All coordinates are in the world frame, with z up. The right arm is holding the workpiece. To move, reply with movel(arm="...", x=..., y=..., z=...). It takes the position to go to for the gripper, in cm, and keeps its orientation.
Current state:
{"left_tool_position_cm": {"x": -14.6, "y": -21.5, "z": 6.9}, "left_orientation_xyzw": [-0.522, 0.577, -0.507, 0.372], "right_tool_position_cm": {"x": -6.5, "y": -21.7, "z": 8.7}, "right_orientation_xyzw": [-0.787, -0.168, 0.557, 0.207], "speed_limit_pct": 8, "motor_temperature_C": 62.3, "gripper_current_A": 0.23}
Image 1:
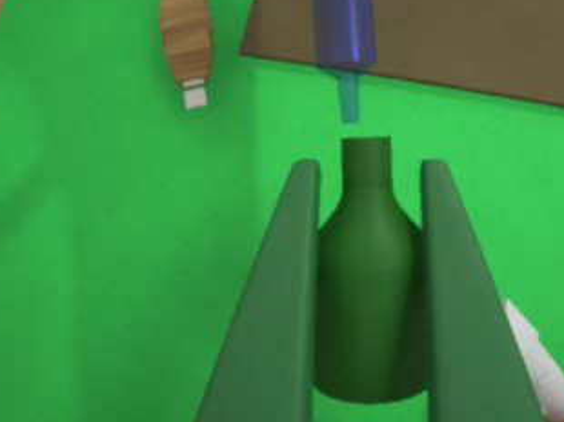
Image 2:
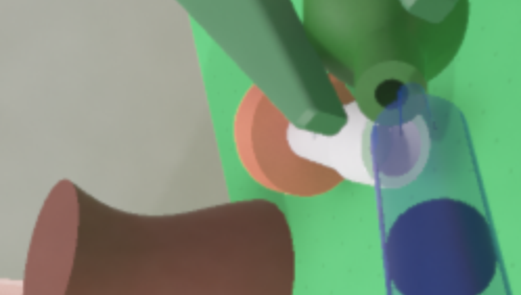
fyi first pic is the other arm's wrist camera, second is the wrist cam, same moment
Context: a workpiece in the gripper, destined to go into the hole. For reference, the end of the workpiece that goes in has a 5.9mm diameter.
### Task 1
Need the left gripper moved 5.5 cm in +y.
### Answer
movel(arm="left", x=-14.6, y=-16.0, z=6.9)
